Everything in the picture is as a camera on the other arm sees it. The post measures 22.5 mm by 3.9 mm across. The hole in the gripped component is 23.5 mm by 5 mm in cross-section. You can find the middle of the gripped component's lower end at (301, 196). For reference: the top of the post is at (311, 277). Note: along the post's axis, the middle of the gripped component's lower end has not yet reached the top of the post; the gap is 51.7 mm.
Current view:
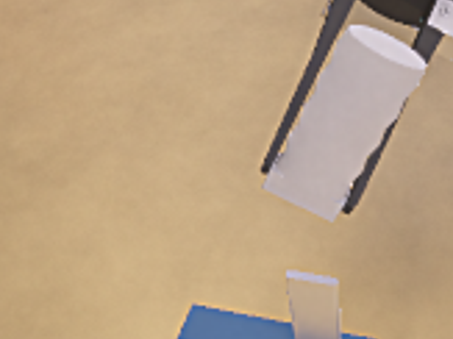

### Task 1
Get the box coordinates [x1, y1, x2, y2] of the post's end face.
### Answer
[285, 269, 338, 285]

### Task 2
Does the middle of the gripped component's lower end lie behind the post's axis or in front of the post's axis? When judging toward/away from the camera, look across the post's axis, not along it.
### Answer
In front

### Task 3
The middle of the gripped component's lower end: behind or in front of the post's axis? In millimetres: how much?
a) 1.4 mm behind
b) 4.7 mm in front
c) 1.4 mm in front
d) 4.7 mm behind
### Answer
b

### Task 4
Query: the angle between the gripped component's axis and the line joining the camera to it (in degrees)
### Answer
43.3 deg

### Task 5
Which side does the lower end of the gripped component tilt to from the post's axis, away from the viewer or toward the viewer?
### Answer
Away

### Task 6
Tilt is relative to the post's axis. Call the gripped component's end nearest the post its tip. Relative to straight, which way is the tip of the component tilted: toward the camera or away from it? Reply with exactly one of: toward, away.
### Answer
away

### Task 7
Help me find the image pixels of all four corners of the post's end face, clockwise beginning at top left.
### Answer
(287, 269), (338, 278), (336, 285), (285, 276)

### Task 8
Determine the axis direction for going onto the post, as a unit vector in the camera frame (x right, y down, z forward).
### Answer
[0.01, 0.66, 0.75]

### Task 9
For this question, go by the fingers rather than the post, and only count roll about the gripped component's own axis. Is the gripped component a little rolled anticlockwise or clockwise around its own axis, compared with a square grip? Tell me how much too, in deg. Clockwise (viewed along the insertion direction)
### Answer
0.0 deg

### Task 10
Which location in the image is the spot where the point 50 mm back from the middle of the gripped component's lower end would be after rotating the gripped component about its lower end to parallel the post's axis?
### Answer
(291, 80)

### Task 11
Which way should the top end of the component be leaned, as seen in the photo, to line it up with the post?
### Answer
Left

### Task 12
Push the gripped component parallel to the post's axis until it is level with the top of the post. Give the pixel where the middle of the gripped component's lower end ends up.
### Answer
(309, 286)

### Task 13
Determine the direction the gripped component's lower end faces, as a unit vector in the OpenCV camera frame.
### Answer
[-0.39, 0.55, 0.74]
